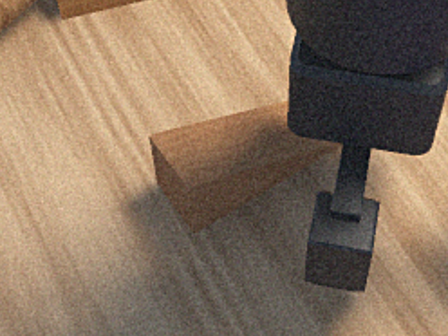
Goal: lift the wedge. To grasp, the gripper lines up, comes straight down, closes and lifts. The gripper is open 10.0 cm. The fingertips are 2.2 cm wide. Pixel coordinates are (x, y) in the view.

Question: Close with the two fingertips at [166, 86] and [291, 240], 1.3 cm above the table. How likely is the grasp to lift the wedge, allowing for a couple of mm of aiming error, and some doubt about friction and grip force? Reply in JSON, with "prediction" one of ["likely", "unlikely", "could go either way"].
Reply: {"prediction": "likely"}
